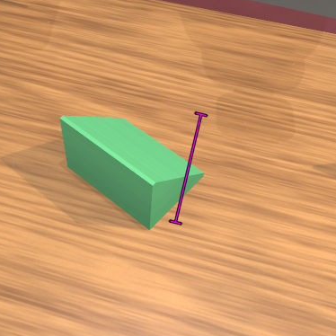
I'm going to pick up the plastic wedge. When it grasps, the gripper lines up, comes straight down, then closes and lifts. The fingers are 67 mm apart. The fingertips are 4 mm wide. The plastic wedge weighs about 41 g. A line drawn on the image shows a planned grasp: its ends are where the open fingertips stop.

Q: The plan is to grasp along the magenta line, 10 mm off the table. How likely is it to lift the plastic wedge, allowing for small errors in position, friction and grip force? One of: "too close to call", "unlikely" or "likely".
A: unlikely
